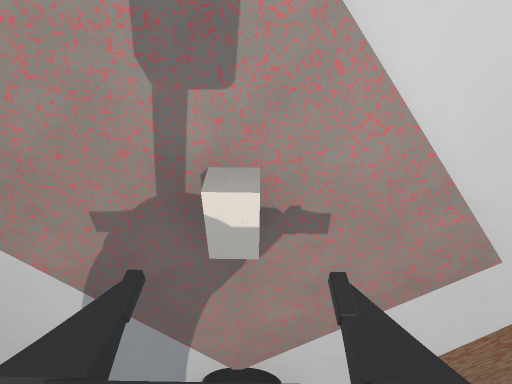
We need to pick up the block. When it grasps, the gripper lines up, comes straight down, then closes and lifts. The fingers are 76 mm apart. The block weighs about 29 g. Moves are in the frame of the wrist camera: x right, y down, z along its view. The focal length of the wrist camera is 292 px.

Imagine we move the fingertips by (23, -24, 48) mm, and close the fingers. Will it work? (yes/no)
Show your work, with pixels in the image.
Open fingertips: (216, 209) and (348, 210)
Their height above the table: 8 mm
Way in: a finger hits the block at (210, 224).
Answer: no

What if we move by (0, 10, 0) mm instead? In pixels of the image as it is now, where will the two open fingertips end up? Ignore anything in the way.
(144, 298) and (328, 300)

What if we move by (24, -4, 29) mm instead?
(213, 250) and (361, 252)

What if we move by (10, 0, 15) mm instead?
(178, 265) and (342, 267)

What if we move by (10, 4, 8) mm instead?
(175, 277) and (347, 279)

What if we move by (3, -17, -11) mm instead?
(140, 237) and (342, 239)

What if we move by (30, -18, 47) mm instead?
(228, 219) and (361, 220)

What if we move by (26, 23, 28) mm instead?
(215, 303) and (365, 305)

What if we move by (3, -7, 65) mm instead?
(188, 234) and (307, 235)
